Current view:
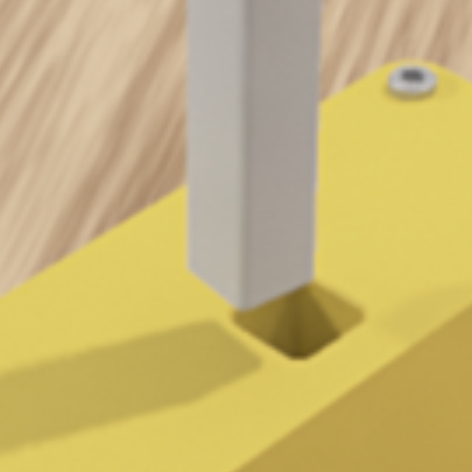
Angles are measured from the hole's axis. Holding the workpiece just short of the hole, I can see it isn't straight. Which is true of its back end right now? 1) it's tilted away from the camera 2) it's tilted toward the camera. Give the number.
1
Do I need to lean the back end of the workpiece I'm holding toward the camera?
Yes.
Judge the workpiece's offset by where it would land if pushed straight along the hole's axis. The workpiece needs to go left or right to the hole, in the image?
Right
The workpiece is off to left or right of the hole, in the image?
Left
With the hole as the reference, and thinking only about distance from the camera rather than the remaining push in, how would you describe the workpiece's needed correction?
Further from the camera
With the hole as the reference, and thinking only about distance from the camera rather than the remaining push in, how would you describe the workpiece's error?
Closer to the camera than the target
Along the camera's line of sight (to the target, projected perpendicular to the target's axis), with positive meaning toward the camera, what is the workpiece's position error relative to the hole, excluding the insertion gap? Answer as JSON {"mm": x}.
{"mm": 4.6}
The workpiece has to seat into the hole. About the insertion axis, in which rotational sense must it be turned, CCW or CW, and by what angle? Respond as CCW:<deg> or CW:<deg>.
CCW:8
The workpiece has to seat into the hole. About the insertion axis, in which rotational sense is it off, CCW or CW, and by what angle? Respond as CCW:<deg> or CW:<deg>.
CW:8
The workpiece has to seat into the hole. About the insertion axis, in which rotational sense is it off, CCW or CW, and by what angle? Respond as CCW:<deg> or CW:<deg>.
CW:8
